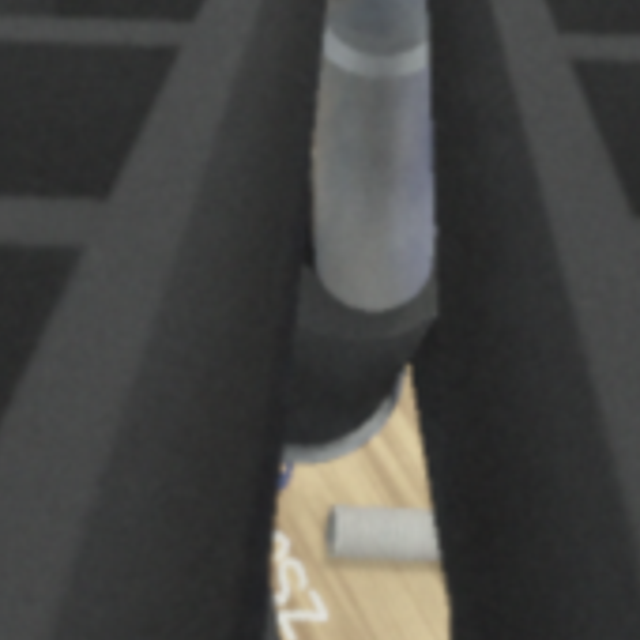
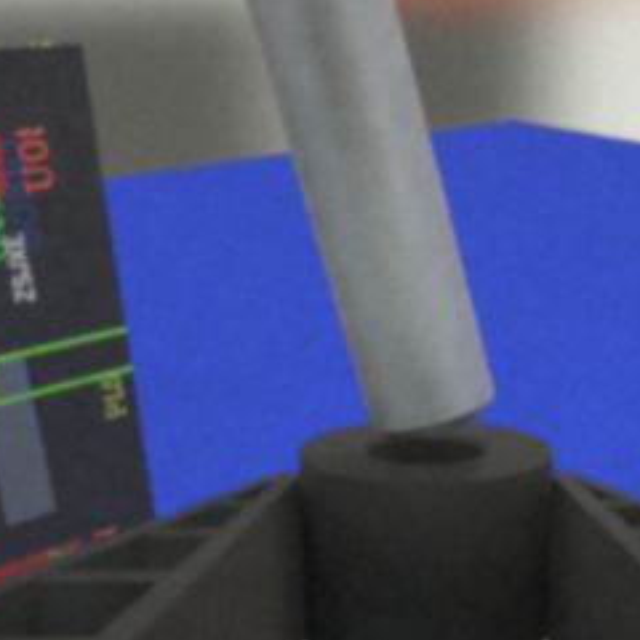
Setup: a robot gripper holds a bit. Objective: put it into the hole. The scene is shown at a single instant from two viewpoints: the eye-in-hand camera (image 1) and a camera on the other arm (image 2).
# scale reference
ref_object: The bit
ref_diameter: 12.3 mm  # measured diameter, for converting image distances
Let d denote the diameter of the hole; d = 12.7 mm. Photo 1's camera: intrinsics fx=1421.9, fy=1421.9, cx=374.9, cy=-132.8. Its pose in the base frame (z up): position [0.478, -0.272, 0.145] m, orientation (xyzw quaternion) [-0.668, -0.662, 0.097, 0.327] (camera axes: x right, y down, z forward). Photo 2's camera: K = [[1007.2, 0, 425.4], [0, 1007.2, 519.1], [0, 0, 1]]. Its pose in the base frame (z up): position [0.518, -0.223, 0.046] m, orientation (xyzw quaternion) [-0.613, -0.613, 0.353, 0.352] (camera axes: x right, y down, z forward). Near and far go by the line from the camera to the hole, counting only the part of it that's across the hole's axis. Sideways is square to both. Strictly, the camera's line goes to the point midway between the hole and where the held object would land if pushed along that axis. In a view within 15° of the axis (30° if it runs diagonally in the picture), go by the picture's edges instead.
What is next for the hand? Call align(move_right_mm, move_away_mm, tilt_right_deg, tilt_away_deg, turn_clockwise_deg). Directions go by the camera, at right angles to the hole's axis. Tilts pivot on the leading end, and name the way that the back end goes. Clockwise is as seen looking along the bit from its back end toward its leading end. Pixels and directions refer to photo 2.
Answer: align(-1.0, 6.9, 15, 1, 0)
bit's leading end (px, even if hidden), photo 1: (373, 262)
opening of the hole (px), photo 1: (343, 229)
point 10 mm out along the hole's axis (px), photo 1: (368, 177)
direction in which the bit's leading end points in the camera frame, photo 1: [-0.02, 0.71, 0.71]
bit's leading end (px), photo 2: (436, 420)
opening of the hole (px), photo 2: (425, 447)
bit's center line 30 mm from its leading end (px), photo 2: (347, 101)
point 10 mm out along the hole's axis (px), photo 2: (425, 352)
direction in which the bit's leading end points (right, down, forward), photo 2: [0.26, 0.91, 0.32]
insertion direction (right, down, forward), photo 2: [0.00, 0.95, 0.32]
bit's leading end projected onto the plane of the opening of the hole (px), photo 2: (435, 464)
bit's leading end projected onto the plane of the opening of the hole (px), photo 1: (362, 284)
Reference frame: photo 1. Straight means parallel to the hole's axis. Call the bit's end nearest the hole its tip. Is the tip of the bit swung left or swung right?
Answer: It's swung right.
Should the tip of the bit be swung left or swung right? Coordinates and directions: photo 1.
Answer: It should be swung left.
